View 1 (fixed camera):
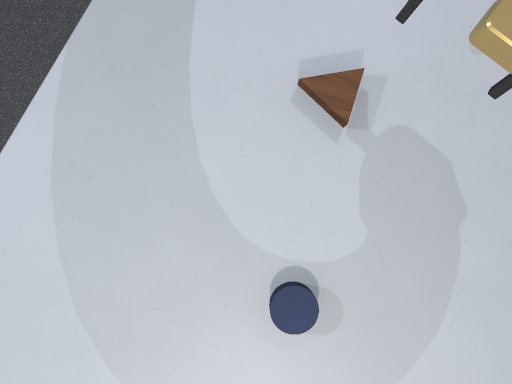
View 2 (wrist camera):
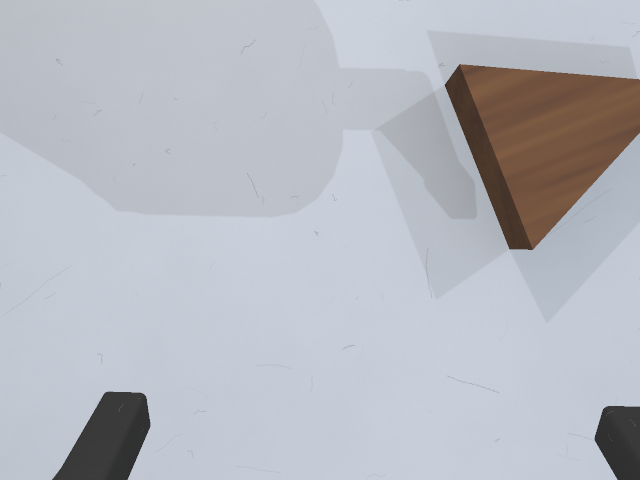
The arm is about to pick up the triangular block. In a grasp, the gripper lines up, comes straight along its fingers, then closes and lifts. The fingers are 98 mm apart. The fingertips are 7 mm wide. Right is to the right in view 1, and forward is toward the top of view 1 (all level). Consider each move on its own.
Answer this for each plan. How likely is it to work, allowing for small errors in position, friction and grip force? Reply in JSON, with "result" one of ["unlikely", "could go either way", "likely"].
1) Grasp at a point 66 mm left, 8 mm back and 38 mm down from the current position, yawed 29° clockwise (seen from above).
{"result": "unlikely"}
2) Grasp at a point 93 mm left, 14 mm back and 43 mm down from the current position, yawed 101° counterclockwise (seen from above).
{"result": "unlikely"}
